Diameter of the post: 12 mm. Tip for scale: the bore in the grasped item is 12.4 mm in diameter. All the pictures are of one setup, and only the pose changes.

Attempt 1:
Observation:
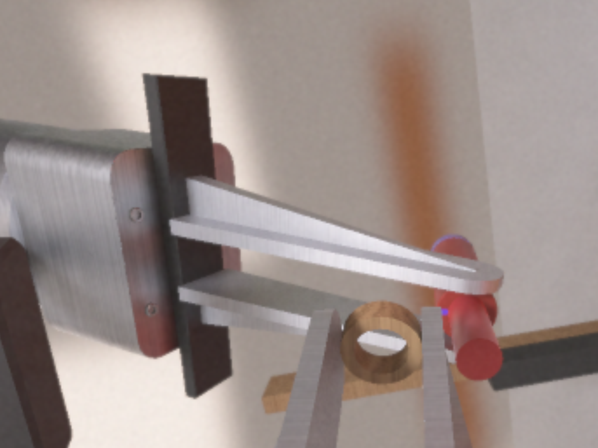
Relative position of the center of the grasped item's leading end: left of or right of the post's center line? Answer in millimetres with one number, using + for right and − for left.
-23.2
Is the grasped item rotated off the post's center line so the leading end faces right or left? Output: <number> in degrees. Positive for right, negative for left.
0
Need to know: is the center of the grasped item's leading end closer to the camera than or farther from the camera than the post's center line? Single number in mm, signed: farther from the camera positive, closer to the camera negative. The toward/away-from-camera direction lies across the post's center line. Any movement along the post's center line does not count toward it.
-11.7
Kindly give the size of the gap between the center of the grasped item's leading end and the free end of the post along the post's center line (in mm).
6.9 mm

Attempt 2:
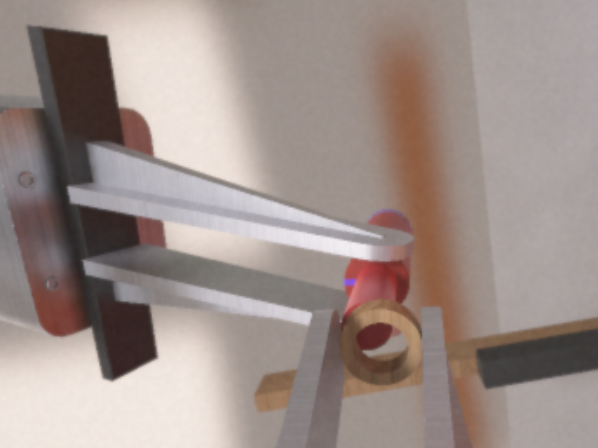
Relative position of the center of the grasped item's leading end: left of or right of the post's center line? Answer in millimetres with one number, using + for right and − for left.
4.1
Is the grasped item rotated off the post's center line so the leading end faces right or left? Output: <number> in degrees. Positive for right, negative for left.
0
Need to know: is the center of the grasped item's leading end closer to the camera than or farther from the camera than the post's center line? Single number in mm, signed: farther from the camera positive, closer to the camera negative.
1.5
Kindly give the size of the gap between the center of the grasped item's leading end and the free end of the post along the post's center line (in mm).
0.1 mm

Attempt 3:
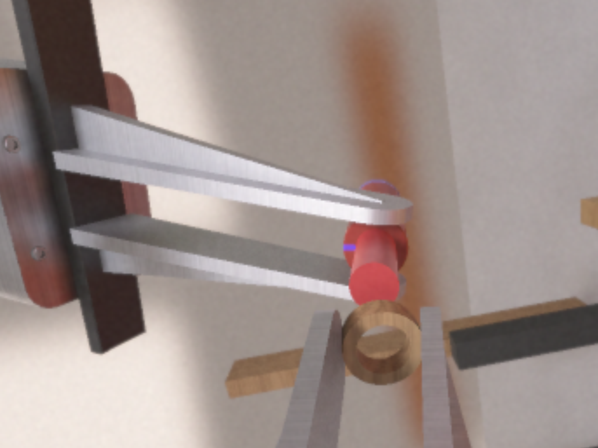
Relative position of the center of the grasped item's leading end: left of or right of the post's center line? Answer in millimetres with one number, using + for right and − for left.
1.8
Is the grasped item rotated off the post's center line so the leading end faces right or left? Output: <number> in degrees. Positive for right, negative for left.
-7
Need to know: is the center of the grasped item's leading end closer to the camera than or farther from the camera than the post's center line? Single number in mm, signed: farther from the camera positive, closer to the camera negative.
9.7
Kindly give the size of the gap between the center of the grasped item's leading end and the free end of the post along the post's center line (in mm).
6.7 mm

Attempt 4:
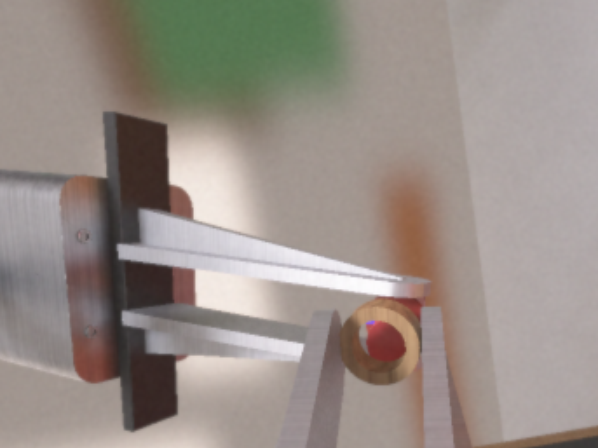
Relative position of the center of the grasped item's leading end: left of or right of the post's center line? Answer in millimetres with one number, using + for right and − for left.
-0.7
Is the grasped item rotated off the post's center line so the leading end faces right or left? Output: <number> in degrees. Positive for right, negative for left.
8
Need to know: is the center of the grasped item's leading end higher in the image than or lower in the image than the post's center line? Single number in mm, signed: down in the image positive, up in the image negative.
-3.1
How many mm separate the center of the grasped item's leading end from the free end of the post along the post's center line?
Unclear from nearly end-on: probably 3 to 17 mm. A look from the side would settle it.

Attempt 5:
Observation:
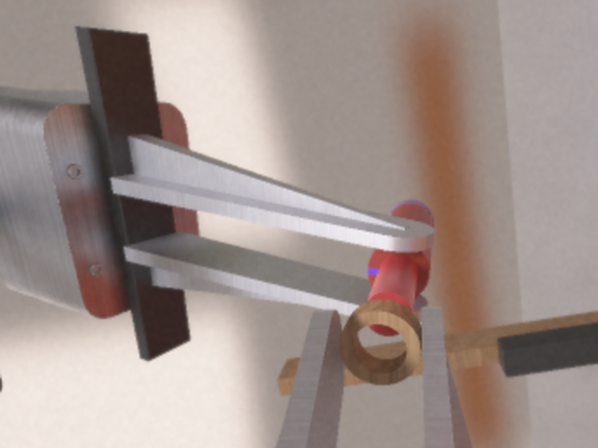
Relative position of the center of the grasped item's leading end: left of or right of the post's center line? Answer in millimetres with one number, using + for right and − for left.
0.4
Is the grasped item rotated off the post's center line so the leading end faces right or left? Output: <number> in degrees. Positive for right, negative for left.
3
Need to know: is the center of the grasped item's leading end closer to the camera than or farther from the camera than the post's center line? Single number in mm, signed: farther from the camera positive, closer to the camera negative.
1.7
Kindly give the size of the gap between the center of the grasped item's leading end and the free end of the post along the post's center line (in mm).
9.4 mm

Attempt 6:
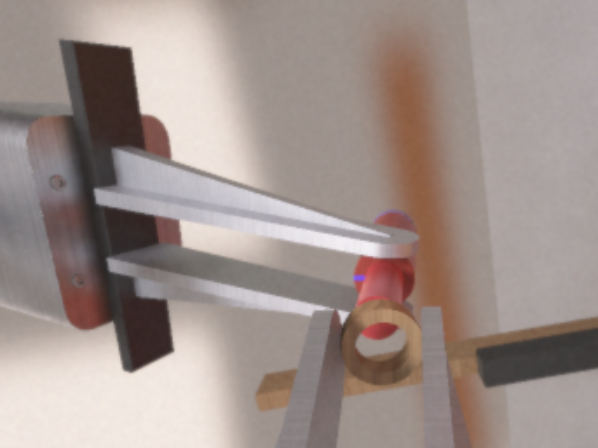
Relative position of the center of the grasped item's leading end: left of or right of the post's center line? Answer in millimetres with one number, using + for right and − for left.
1.6
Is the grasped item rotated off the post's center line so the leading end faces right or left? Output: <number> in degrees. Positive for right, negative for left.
-9
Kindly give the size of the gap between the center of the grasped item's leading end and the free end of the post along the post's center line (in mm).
12.0 mm
